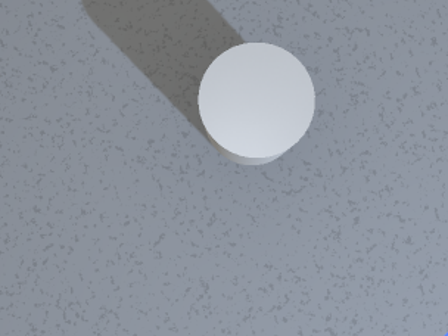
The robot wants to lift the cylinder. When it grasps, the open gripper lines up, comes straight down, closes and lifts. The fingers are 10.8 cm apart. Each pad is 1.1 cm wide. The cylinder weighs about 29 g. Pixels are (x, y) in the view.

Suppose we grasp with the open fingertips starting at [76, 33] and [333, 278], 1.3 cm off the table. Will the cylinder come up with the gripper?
No
